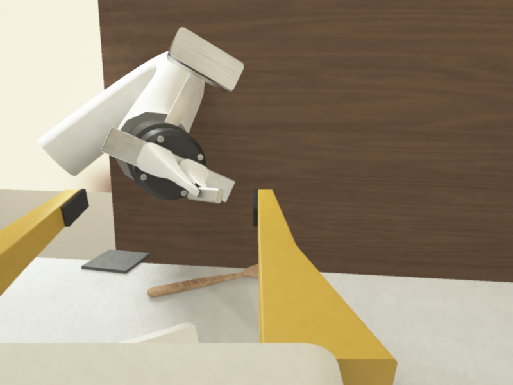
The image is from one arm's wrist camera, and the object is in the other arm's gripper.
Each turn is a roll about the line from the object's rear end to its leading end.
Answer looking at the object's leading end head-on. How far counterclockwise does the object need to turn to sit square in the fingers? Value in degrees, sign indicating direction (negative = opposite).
-9
